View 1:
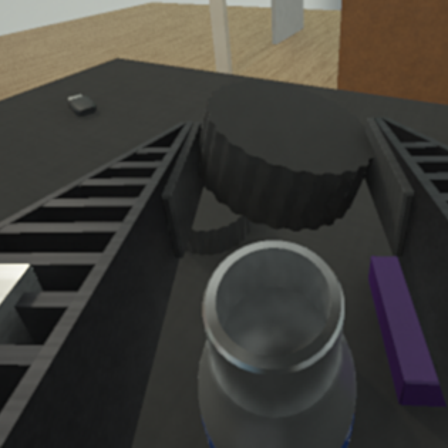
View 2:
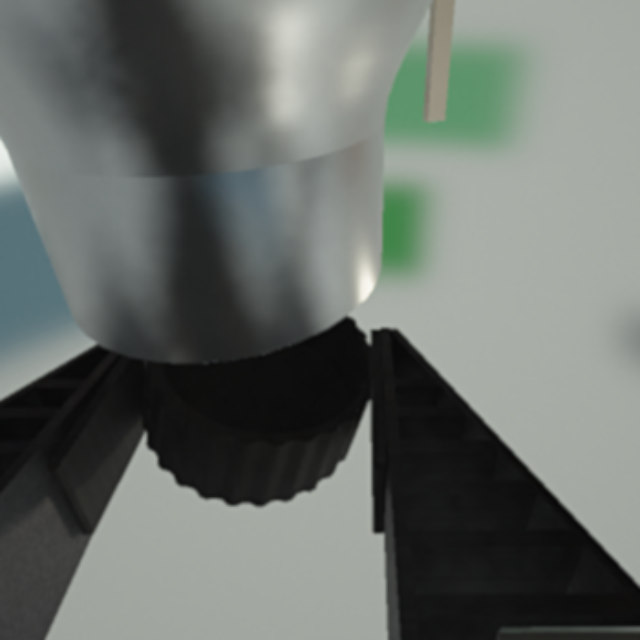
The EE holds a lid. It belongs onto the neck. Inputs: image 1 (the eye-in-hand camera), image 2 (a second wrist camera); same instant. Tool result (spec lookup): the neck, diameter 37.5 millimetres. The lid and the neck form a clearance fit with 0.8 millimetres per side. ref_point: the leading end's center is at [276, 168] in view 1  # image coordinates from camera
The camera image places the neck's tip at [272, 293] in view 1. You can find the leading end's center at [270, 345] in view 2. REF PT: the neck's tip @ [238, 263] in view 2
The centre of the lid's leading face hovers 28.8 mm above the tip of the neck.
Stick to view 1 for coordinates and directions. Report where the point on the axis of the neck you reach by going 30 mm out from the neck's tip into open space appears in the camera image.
[268, 206]

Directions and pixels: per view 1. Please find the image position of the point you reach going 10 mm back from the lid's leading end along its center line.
[285, 138]

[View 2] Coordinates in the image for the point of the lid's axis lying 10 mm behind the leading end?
[261, 382]

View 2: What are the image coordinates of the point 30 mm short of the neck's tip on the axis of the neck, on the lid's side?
[263, 419]

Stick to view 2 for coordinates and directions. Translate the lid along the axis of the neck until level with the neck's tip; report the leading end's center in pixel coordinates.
[252, 210]

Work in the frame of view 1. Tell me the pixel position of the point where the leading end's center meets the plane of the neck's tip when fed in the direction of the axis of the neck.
[278, 245]

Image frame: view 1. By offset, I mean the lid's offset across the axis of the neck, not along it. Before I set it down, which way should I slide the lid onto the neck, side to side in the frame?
Left

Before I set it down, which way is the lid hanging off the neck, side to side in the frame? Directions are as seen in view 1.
Right

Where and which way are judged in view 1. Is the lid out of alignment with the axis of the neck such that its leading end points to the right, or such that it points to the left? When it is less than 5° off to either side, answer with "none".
left

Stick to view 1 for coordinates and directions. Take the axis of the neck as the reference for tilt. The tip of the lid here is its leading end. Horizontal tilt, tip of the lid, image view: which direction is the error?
Left

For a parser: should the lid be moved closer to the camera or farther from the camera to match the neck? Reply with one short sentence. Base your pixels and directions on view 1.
It should be moved closer to the camera.

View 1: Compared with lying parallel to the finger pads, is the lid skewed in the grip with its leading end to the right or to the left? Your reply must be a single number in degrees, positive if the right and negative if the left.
-16

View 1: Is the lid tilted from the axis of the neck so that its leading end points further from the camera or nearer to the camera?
further

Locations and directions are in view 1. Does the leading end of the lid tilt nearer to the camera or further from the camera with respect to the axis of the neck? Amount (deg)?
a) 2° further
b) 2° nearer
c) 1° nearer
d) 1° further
a
